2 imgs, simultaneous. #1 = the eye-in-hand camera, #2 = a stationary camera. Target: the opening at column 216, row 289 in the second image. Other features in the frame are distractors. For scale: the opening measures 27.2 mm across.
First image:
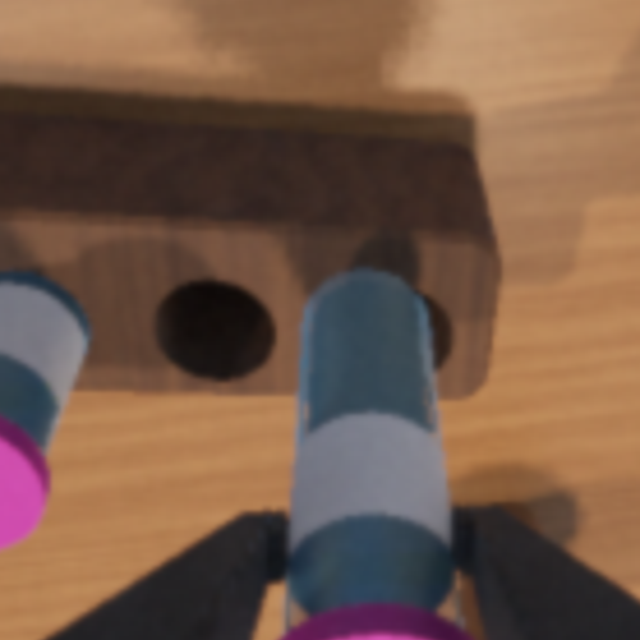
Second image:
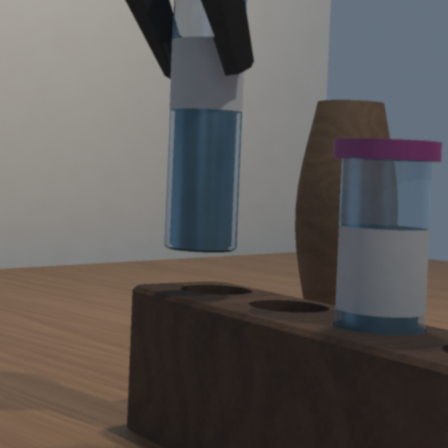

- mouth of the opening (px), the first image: (395, 338)
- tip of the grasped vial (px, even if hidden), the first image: (366, 322)
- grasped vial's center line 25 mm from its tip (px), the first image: (367, 391)
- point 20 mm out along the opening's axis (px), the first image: (398, 388)
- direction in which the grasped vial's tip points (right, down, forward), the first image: [-0.10, -0.63, 0.77]
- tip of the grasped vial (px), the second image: (200, 249)
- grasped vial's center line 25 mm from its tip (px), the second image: (203, 180)
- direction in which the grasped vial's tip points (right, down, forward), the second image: [-0.04, 1.00, 0.01]
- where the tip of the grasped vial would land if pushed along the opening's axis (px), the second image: (198, 294)
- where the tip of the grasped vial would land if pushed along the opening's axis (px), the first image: (365, 284)
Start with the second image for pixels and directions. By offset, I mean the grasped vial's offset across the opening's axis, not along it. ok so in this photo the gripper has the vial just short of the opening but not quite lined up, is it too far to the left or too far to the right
too far to the left
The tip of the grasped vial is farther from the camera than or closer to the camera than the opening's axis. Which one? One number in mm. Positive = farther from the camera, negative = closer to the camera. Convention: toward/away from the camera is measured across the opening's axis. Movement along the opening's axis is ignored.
-14.3
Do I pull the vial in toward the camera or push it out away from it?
Push it out away from the camera, 14.3 mm.
